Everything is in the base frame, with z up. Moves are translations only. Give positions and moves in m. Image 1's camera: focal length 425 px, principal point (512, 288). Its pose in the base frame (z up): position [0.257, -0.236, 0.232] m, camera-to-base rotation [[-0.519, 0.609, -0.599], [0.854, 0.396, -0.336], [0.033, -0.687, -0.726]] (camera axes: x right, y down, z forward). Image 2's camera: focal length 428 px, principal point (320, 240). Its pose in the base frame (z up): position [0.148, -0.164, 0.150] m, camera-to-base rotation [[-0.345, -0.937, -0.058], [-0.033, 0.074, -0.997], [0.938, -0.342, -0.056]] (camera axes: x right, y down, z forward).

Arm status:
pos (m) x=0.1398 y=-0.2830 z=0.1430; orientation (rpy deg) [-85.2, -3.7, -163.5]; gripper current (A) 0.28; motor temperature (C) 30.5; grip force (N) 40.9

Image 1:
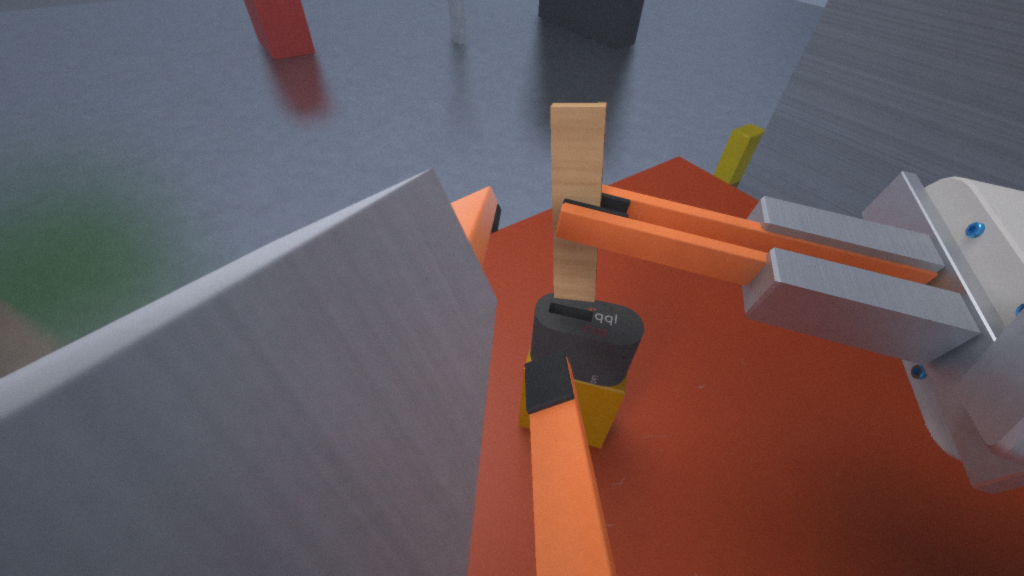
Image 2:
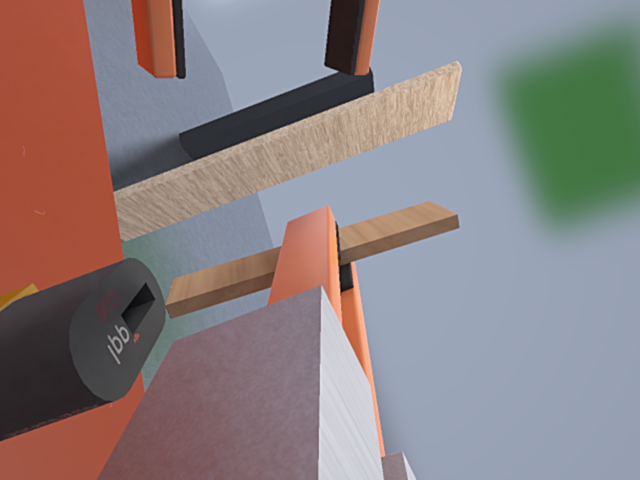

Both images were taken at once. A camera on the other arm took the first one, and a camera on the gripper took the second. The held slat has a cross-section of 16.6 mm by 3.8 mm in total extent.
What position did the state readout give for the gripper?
x=0.1398 y=-0.2830 z=0.1430
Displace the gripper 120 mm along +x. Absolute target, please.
x=0.2598 y=-0.2830 z=0.1430
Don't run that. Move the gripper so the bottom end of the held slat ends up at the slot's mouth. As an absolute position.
x=0.1404 y=-0.2831 z=0.1342
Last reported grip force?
40.9 N
